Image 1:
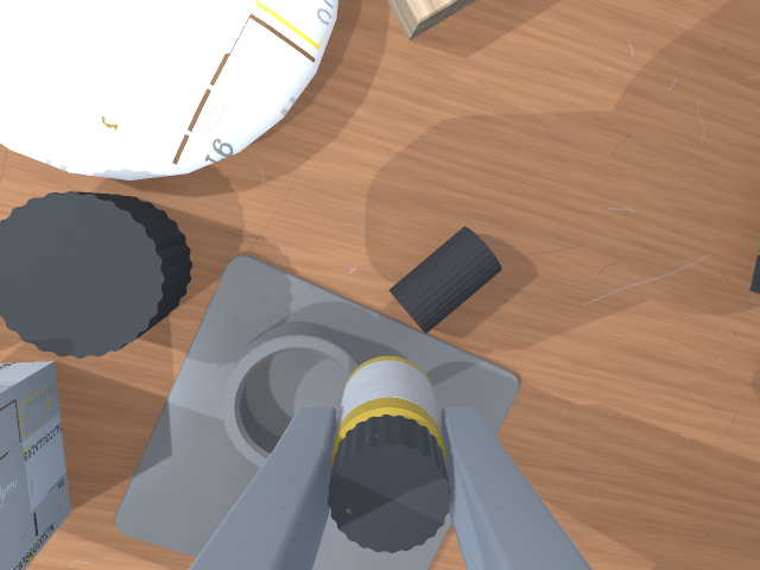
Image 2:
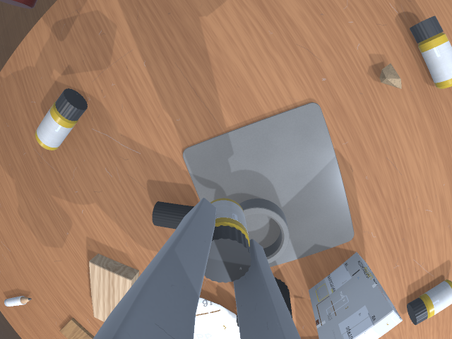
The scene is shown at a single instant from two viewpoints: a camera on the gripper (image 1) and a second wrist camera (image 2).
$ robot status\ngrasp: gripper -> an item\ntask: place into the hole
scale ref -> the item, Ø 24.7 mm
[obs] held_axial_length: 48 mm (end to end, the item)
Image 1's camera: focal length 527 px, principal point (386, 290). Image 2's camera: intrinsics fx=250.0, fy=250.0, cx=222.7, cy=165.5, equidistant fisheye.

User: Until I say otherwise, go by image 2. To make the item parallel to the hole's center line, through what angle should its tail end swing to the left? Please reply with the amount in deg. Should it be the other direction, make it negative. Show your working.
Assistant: Leading end at (223, 216)
30 mm back along its center line: (223, 241)
If it were straight, that would be at (214, 238)
The difference has a component of 9.3 px to the right
At about 2.06 px/mm, that's 9.3 / 2.06 = 4.5 mm
Its tail end leans asin(4.5 / 30) = 9° that way, so its leading end points to the left
Final answer: 9
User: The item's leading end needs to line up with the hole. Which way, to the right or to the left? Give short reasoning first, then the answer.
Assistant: Leading end at (223, 216), hole at (256, 238)
Gap along the axis ≈ 2.7 mm
Pushed straight in, it lands at (224, 214)
Its miss has a component of 36.4 px to the left
Scale that way ≈ 1.64 px/mm
Offset = 36.4 / 1.64 = 22.2 mm
Final answer: right
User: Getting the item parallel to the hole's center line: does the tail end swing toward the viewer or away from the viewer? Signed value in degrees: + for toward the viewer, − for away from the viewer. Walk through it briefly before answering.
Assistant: If it were straight, the item would be seen about 23° from end-on
It's seen about 24° from end-on
Its tail end leans 24 - 23 = 1° away from the viewer, so its leading end points toward the viewer
Final answer: 1
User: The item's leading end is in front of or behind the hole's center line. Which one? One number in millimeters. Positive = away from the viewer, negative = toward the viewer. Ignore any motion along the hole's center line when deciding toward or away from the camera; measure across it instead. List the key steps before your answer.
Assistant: Image 2: leading end at (223, 216), hole at (256, 238)
Image 1: leading end at (388, 395), hole at (298, 407)
Let g be the gap along the axis, d the offset away from image 2's camera, and s the offset to the right in image 2
s ≈ -22.3 mm
In image 2 it looks -12.2 mm out along the axis: 0.45 g + 0.88 d + 0.14 s = -12.2
In image 1 it looks -4.2 mm out along the axis: 0.36 g - 0.71 d + 0.61 s = -4.2
Solving: g = 2.9 mm, d = -11.8 mm
Final answer: -11.8
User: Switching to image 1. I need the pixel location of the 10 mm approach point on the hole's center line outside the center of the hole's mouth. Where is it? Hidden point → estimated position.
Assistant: (297, 421)
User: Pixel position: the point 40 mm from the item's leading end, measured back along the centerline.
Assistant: (389, 477)
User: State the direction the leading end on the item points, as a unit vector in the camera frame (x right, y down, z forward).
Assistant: [0.00, -0.22, 0.97]
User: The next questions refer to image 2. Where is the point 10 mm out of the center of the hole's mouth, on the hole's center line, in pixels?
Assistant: (256, 246)
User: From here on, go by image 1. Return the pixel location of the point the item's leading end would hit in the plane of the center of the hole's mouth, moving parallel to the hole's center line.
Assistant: (387, 392)
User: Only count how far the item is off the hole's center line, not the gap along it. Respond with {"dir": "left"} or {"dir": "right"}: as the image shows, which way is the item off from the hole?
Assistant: {"dir": "right"}
